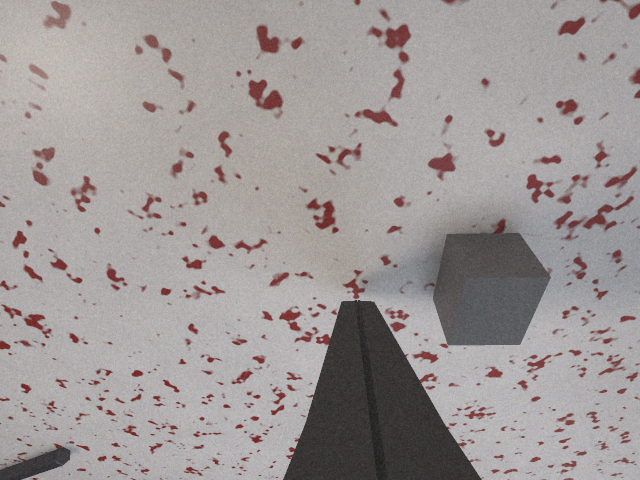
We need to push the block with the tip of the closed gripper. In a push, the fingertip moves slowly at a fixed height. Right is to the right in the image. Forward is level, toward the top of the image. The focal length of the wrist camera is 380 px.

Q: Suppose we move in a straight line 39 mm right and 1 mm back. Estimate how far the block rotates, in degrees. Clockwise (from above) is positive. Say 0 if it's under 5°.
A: -52

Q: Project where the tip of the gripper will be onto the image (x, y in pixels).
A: [485, 309]

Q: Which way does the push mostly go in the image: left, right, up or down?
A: right

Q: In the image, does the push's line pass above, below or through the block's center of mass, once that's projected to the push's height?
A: Below it

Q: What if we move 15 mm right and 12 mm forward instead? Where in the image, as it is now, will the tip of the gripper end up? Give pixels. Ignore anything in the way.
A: [413, 277]

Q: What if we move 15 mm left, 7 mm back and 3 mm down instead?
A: [309, 315]
